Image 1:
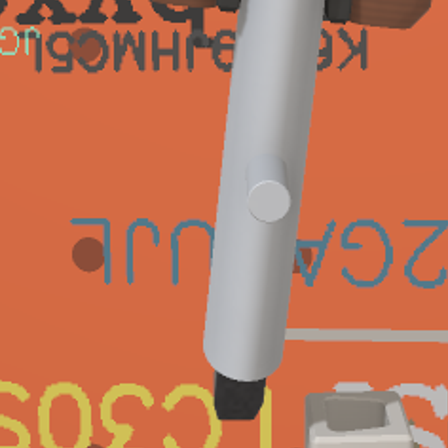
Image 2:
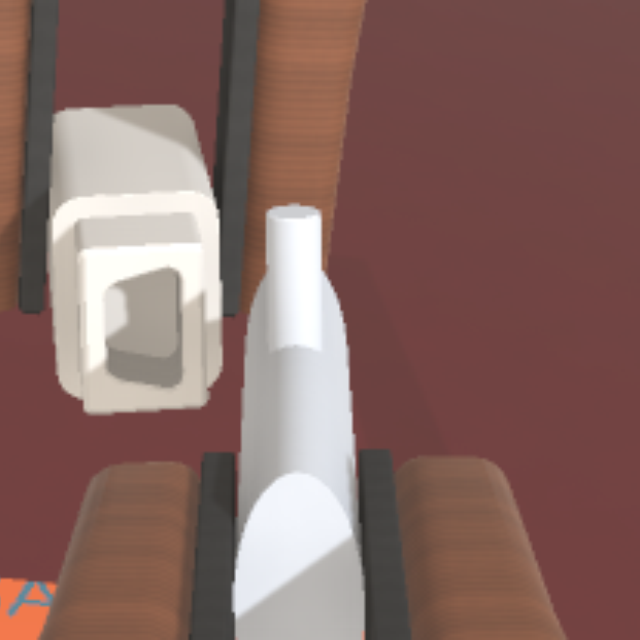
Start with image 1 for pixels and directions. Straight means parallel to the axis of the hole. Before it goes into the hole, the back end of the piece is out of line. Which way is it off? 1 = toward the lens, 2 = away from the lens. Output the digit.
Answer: 1
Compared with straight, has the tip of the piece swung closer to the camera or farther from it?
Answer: farther
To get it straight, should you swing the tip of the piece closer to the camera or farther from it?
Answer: closer
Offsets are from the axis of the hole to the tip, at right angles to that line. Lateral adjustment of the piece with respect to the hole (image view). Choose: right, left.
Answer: Right
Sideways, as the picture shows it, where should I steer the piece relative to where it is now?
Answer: Further right
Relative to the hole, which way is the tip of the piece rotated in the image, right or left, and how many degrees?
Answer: Left, 7 degrees
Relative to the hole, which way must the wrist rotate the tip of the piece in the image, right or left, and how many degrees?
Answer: Right, 7 degrees
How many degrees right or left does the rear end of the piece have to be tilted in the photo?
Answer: 7° left.
